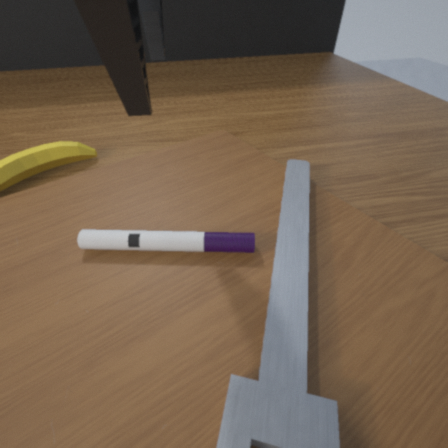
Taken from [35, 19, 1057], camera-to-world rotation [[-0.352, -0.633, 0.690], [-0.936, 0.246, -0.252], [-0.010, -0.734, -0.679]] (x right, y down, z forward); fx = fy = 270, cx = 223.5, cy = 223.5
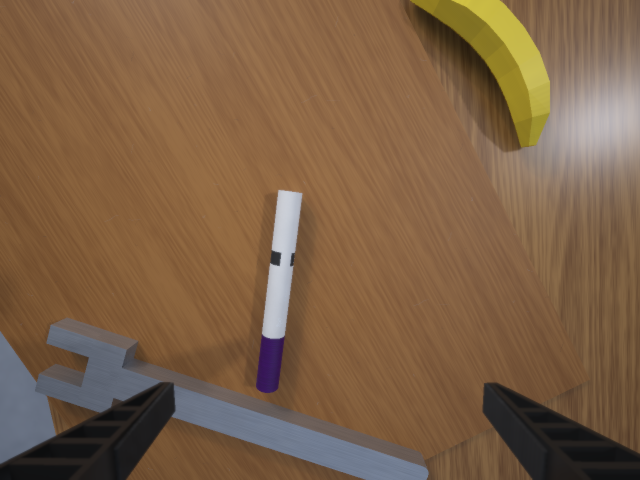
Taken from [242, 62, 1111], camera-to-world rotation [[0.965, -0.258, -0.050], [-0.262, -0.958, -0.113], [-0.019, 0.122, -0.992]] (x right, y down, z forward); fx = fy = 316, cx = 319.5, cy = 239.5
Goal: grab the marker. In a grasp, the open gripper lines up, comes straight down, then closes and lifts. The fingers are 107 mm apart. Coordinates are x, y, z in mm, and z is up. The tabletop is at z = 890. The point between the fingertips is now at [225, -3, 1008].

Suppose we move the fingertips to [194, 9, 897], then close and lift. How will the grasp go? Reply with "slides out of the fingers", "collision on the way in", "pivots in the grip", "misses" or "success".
success

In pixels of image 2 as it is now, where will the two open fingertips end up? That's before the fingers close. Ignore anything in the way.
[203, 294] and [356, 293]

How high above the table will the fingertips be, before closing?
7 mm
